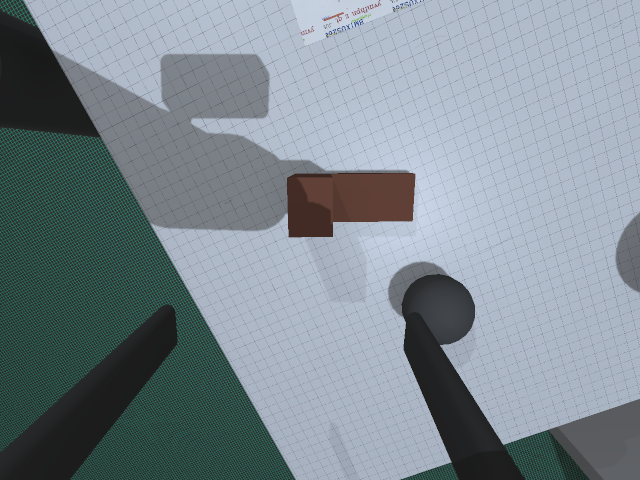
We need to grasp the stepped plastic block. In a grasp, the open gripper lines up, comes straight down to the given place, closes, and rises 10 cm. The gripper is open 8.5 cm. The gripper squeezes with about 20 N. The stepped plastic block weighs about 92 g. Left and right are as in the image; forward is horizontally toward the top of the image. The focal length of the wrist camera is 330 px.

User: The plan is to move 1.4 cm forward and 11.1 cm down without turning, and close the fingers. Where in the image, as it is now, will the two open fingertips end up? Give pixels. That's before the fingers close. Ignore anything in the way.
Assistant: (243, 229) and (366, 233)

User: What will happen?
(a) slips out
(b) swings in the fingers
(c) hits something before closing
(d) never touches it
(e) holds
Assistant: e
